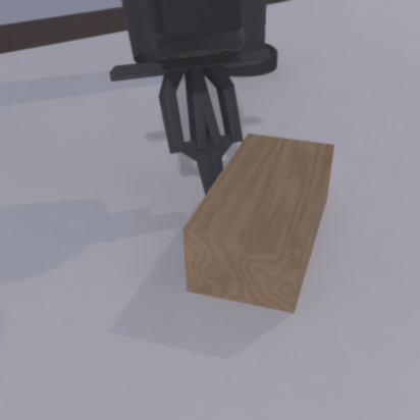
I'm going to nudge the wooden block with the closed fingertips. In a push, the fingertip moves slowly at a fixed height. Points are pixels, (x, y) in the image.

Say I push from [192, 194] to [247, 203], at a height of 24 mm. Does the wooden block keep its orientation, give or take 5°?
Yes.
